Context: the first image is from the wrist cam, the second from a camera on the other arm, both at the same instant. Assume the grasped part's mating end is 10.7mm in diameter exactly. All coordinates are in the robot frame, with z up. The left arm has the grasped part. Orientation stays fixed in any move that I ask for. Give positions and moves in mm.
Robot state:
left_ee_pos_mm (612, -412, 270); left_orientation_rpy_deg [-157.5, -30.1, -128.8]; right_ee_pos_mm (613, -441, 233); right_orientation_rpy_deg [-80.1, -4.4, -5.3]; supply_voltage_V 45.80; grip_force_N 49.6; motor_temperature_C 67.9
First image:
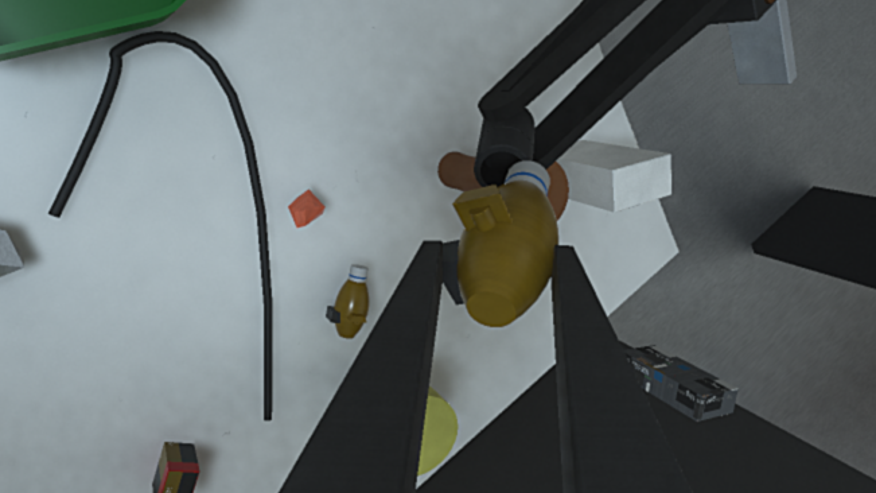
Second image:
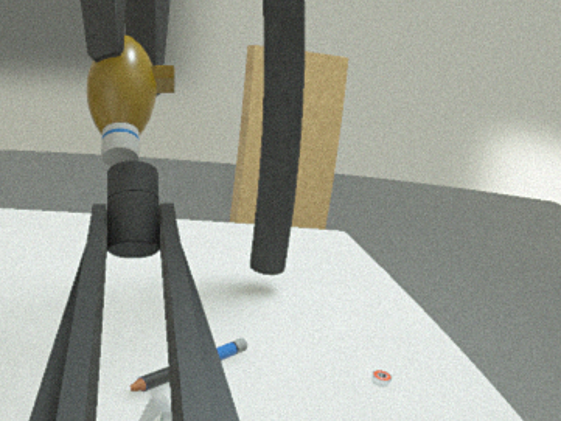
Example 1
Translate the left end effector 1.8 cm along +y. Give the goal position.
(612, -394, 270)
